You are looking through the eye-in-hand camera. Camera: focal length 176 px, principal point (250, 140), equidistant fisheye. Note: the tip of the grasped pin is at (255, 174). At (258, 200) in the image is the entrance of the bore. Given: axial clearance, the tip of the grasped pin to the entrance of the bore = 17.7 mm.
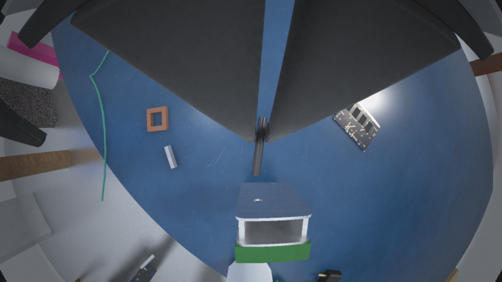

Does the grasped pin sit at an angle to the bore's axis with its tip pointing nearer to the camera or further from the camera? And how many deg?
nearer, 2°
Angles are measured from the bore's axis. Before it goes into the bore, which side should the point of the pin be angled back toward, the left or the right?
It should be angled back toward the right.
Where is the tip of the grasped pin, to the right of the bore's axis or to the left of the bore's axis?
left
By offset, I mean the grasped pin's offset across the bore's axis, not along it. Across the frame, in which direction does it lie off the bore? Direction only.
left
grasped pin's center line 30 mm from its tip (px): (261, 126)
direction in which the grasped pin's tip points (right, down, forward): [-0.12, 0.99, 0.01]
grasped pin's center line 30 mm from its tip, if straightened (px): (255, 125)
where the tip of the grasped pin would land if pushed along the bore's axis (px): (255, 201)
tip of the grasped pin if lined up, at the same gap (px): (258, 174)
